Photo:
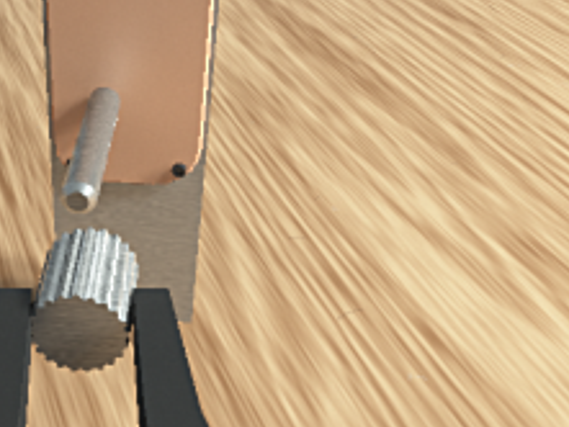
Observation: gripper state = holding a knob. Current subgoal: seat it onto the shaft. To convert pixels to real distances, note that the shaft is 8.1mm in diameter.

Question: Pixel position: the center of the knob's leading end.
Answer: (91, 266)

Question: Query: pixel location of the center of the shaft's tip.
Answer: (77, 201)

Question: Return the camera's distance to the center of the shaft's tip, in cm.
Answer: 17.8 cm

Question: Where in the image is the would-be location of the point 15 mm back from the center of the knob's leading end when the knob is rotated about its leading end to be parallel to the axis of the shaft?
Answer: (80, 316)
